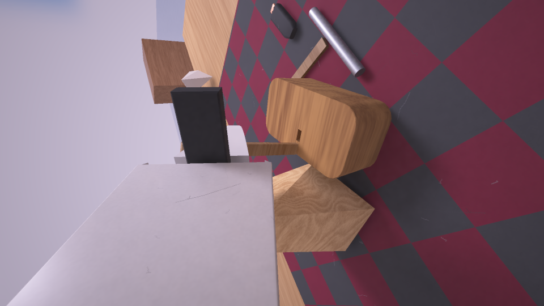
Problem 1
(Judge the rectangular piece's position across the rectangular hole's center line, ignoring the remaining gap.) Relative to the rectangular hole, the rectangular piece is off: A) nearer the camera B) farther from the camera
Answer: B

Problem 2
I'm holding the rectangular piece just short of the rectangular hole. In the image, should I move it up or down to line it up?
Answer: up

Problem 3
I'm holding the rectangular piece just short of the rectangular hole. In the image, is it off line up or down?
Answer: down

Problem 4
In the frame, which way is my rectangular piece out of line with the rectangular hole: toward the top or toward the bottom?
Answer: bottom

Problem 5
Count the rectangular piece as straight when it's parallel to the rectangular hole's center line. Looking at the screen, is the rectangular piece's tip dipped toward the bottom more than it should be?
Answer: Yes

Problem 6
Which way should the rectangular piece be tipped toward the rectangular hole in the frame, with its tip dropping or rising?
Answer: rising

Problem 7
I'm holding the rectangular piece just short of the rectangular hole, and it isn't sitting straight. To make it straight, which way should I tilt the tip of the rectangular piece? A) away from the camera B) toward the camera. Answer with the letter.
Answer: B

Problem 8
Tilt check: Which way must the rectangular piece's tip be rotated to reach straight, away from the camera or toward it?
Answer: The tip must be rotated 5° toward the camera.
